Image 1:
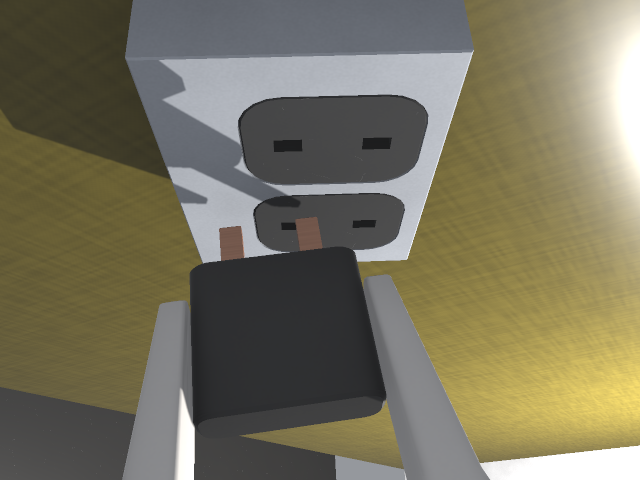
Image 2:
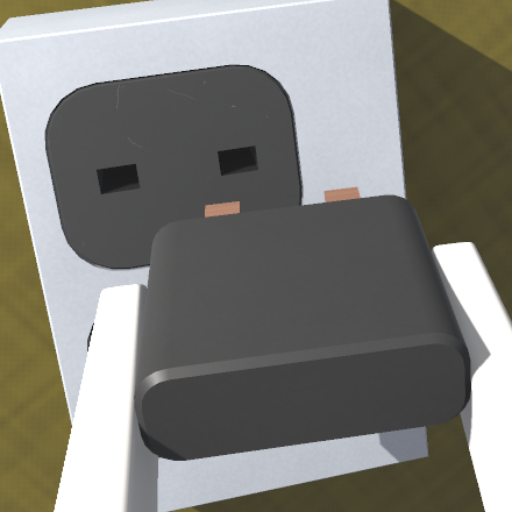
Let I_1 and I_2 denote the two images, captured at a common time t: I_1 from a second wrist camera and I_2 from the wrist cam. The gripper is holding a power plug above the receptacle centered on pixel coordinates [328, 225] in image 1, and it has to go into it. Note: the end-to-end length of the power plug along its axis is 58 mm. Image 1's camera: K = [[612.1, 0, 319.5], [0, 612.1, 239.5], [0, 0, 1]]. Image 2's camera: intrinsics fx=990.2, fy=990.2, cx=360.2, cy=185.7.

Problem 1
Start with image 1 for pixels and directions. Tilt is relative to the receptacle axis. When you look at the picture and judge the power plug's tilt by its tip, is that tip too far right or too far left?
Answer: The tip is too far left.
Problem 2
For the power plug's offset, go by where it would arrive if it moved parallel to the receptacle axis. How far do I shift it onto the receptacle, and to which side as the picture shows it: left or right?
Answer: 17.9 mm to the right
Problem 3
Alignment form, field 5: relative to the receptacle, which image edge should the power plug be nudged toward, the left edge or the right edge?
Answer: Right edge
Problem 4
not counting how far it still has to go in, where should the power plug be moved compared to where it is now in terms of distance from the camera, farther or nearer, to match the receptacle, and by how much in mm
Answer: farther, 8.4 mm
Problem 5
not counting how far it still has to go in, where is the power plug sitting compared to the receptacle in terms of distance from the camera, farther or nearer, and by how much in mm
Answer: nearer, 8.4 mm
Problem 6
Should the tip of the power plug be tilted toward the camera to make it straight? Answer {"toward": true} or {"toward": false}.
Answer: {"toward": true}
